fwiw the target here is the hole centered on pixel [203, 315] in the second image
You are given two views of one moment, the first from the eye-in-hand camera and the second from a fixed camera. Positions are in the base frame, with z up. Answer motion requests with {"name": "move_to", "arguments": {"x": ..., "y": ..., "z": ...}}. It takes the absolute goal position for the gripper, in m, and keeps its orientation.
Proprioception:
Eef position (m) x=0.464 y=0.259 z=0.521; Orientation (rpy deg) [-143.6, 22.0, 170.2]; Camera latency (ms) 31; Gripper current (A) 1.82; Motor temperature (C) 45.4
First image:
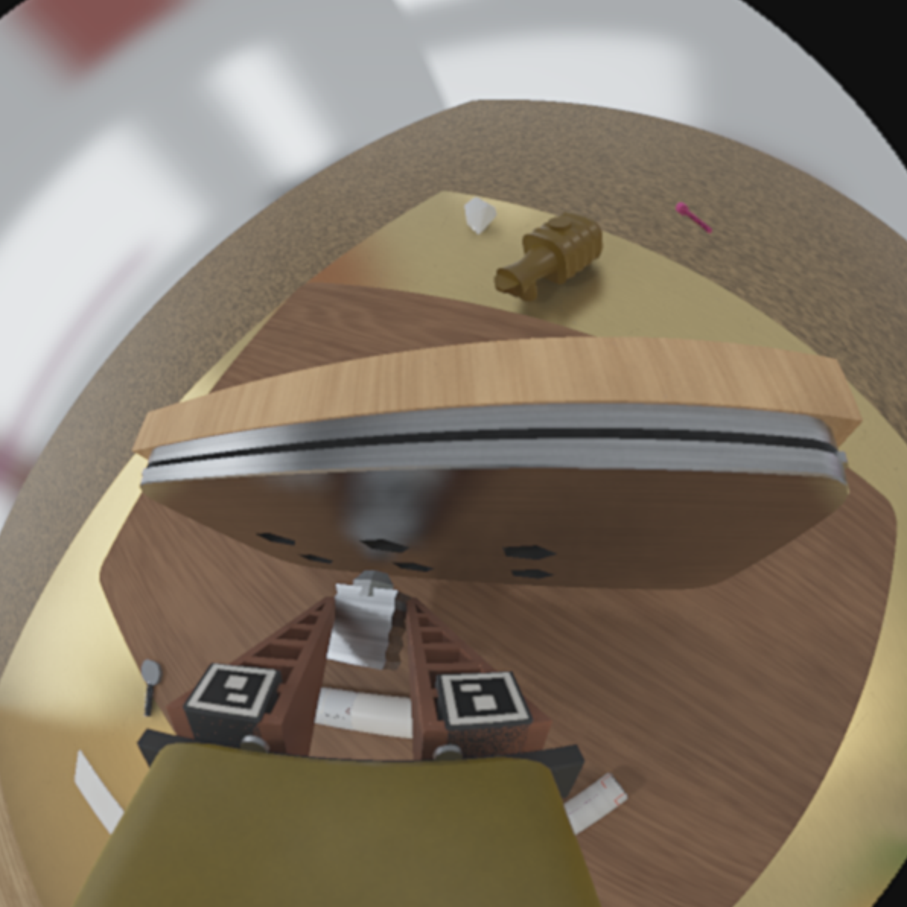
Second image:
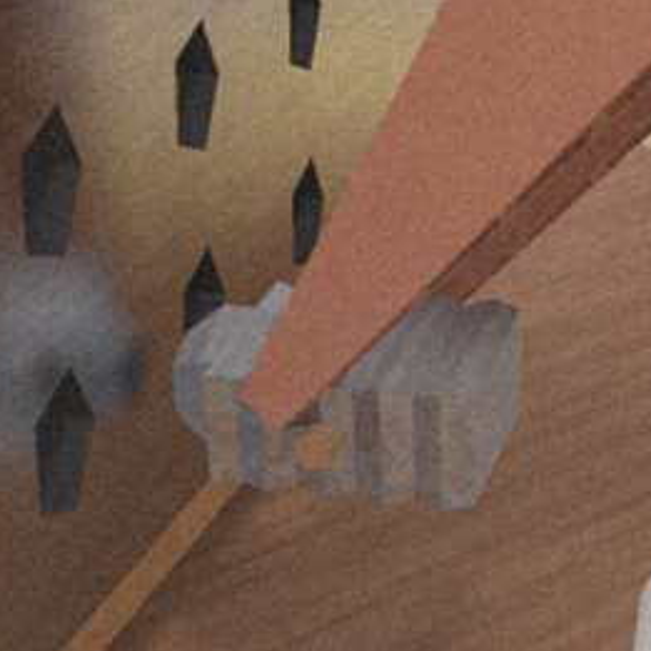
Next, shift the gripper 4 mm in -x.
{"name": "move_to", "arguments": {"x": 0.460, "y": 0.259, "z": 0.521}}
